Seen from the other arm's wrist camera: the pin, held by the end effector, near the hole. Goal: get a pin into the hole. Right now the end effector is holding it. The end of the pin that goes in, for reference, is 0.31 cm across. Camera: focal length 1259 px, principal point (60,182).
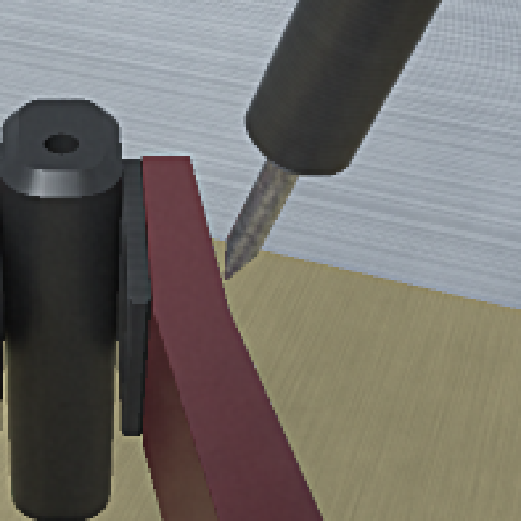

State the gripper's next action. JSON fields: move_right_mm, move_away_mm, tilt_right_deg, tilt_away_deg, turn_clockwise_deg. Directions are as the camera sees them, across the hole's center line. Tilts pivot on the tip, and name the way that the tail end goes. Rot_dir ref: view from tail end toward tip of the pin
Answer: {"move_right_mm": -16.7, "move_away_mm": 20.7, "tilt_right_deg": -14, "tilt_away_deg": 8, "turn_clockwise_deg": 0}

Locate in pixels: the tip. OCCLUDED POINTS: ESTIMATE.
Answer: (226,278)

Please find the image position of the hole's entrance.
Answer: (61,143)

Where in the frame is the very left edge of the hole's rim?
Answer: (43,143)

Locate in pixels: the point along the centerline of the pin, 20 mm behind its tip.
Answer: (306,122)

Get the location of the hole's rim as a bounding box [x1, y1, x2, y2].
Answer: [43, 134, 79, 154]

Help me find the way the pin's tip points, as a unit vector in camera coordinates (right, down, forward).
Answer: [-0.23, 0.68, 0.70]

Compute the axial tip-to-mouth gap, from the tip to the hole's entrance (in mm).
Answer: 0.2 mm

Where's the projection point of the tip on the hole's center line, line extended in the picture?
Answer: (61,142)

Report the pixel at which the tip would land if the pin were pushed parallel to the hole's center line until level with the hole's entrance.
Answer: (225,280)

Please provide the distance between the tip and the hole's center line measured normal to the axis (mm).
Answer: 26.6 mm
